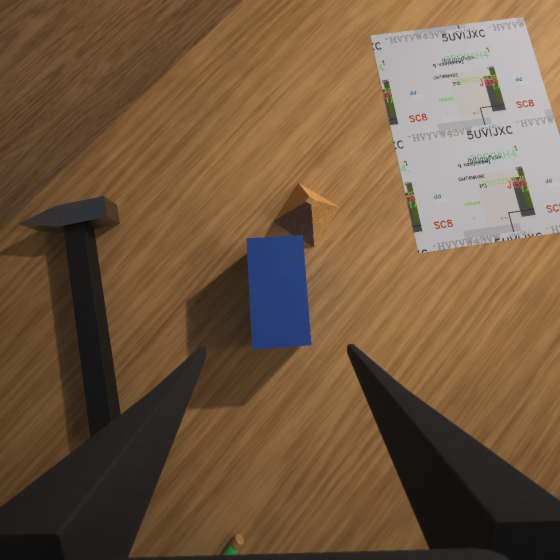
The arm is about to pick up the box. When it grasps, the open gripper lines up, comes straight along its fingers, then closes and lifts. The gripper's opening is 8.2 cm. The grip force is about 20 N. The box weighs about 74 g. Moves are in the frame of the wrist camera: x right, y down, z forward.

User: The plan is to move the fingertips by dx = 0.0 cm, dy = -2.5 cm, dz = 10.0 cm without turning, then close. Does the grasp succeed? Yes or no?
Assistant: No

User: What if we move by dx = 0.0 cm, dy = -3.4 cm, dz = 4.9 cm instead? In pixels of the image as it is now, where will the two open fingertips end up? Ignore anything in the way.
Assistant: [224, 289] and [331, 288]

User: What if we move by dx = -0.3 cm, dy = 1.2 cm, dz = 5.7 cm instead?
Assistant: [222, 347] and [325, 345]

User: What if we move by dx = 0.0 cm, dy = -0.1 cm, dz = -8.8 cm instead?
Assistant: [111, 437] and [432, 430]

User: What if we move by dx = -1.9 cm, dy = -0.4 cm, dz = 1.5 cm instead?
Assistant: [183, 338] and [311, 336]
